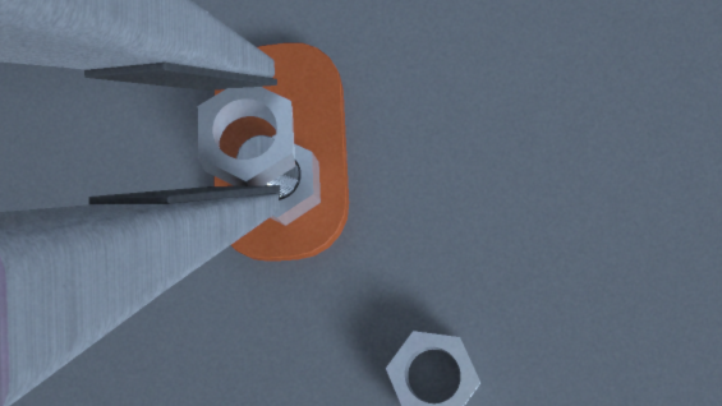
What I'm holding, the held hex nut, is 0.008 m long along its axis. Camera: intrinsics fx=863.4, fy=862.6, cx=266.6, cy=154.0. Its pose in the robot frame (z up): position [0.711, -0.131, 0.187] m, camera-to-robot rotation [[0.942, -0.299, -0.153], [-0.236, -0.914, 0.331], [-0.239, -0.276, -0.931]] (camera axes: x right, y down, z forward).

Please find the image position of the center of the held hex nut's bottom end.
(249, 144)
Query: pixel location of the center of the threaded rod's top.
(259, 157)
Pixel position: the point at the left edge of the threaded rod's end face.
(236, 159)
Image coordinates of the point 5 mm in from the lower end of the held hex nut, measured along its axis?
(246, 135)
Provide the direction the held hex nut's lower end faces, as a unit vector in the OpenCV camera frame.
[0.07, 0.31, 0.95]
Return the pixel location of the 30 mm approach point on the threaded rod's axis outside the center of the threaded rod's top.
(215, 108)
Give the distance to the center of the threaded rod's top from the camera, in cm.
17.2 cm
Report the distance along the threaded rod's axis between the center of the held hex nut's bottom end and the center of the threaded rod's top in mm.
17 mm
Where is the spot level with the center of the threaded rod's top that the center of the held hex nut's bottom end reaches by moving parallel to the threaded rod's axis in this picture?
(272, 170)
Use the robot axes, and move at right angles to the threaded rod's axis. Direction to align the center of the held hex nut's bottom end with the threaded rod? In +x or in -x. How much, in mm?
2 mm -x
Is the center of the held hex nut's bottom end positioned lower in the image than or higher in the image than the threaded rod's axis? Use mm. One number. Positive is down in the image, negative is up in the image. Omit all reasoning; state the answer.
3
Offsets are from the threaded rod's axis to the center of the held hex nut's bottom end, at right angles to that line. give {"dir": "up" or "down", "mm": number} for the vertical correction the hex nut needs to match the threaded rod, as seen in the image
{"dir": "up", "mm": 3}
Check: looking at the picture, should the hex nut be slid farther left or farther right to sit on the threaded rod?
Farther left
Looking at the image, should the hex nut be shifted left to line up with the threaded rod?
Yes
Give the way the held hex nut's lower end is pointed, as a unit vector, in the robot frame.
[-0.17, 0.02, -0.99]
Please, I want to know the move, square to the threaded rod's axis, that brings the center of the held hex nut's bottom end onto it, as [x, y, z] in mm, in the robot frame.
[-1.8, 3.3, 0.0]
